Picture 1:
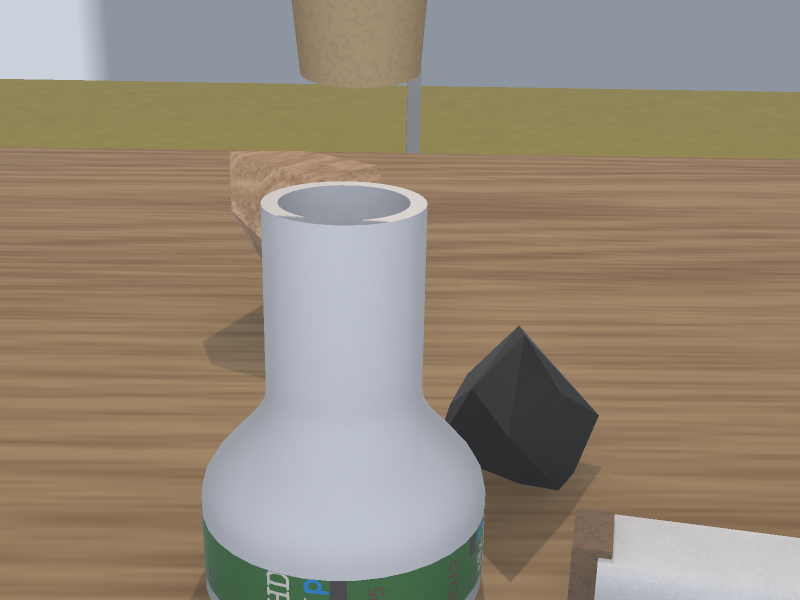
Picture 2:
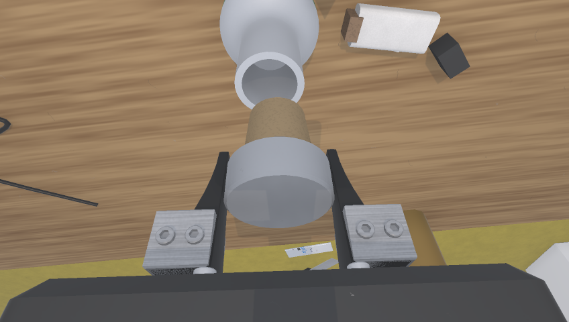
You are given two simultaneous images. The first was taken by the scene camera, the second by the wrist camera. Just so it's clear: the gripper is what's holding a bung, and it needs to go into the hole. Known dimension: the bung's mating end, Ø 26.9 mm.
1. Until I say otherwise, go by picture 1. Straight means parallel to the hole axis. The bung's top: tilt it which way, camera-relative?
Away from the camera.
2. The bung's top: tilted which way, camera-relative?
Toward the camera.
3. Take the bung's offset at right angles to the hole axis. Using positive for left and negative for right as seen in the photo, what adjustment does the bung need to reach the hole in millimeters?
+3 mm
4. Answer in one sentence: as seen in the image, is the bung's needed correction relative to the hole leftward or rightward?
Its needed correction is leftward.
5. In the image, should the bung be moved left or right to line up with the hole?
Left
